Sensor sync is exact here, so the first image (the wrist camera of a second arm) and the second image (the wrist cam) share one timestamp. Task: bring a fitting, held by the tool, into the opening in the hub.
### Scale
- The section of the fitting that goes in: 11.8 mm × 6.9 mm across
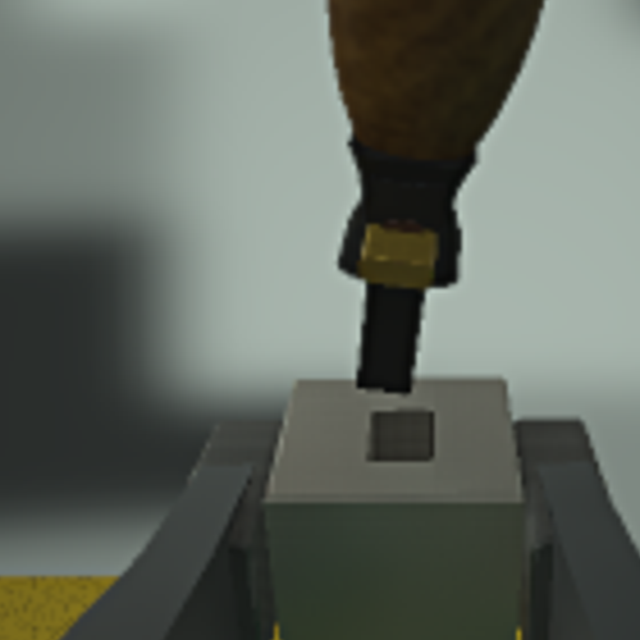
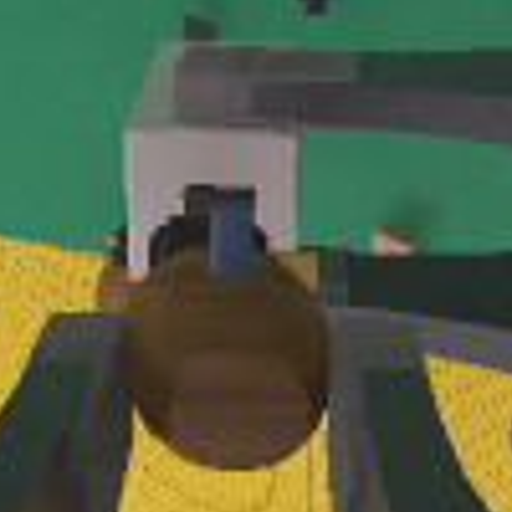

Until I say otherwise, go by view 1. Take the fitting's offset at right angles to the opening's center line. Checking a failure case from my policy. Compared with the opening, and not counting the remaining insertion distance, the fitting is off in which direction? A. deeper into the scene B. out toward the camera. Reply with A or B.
A
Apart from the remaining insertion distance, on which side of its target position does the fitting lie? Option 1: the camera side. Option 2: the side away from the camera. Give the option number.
2
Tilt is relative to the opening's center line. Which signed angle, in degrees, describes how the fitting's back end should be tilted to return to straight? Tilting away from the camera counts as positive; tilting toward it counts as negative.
+7°
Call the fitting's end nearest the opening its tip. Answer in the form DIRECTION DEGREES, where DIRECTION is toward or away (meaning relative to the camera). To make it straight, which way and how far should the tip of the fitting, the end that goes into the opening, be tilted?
toward 7
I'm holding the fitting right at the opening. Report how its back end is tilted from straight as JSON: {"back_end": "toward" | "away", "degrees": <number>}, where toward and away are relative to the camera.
{"back_end": "toward", "degrees": 7}
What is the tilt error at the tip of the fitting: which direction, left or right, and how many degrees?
Left, 7°
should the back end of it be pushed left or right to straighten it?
left
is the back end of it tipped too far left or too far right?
right
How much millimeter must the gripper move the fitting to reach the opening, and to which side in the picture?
1.6 mm to the right
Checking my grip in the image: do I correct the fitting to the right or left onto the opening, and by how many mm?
Right, 1.6 mm
